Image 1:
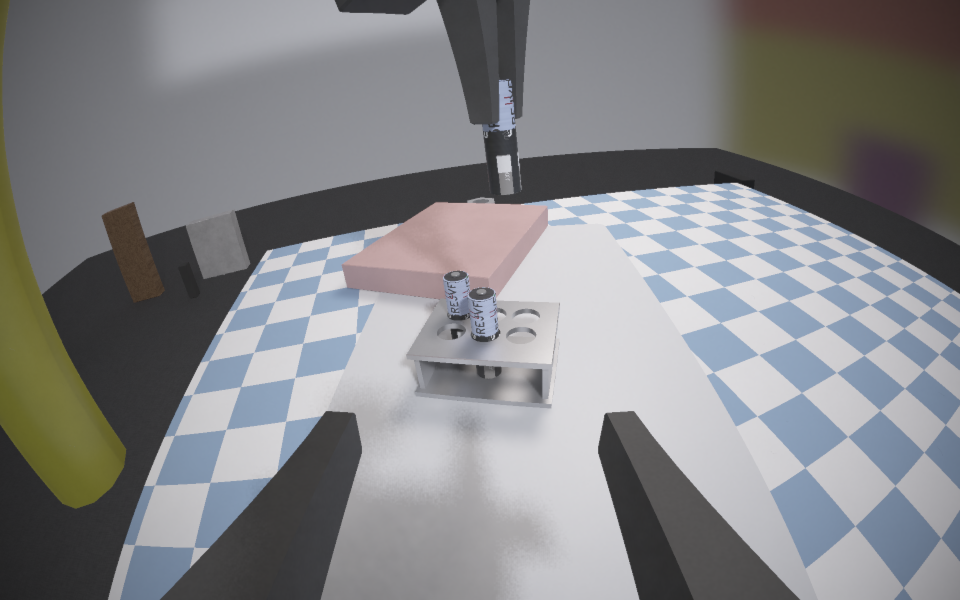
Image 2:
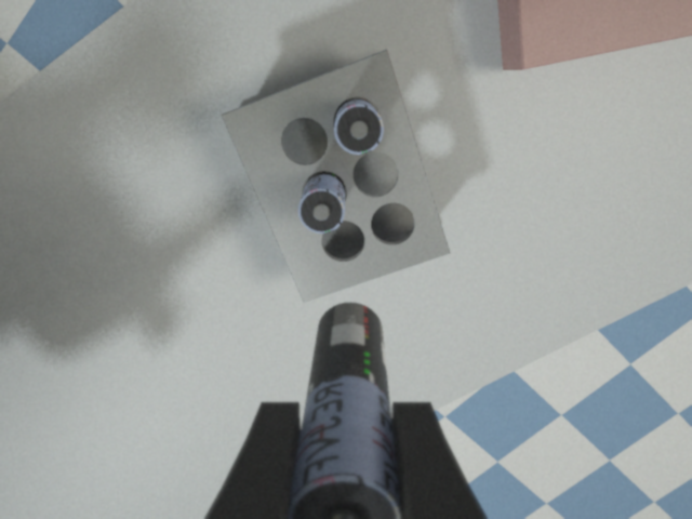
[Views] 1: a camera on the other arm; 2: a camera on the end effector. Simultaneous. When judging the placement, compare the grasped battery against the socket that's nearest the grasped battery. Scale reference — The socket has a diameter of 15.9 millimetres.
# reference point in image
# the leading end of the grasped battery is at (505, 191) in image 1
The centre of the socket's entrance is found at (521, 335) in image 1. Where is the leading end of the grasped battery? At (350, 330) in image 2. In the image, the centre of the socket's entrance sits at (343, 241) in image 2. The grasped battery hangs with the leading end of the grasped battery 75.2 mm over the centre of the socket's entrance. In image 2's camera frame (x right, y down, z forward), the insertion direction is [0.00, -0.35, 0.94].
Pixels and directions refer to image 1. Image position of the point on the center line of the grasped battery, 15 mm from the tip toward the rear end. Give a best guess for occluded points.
(502, 159)

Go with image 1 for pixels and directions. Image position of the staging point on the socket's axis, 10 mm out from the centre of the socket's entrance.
(520, 319)

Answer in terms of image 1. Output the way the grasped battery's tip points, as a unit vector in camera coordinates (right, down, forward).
[0.12, 0.86, 0.50]

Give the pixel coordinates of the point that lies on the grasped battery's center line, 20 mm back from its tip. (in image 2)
(348, 383)

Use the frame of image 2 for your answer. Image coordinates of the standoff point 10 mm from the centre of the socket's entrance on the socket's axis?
(343, 250)

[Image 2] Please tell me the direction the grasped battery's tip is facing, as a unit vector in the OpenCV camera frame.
[0.02, -0.34, 0.94]

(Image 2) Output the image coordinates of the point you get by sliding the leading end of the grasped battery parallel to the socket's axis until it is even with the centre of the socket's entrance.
(348, 228)

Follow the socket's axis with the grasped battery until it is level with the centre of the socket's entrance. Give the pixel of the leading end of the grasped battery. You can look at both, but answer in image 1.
(514, 331)

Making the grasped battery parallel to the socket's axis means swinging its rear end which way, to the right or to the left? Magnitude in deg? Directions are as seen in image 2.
right, 1°

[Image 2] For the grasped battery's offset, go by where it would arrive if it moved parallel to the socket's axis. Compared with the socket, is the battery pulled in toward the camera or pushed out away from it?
Pulled in

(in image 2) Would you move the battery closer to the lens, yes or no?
No

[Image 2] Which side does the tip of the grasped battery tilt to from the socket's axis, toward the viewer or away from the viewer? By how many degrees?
away, 1°

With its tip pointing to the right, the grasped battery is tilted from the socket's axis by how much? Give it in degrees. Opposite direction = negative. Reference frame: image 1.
1

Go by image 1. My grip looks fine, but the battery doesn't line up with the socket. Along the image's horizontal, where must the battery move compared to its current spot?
To the right of it.

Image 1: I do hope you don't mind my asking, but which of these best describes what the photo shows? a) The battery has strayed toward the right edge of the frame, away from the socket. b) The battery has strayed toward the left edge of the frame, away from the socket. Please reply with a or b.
b
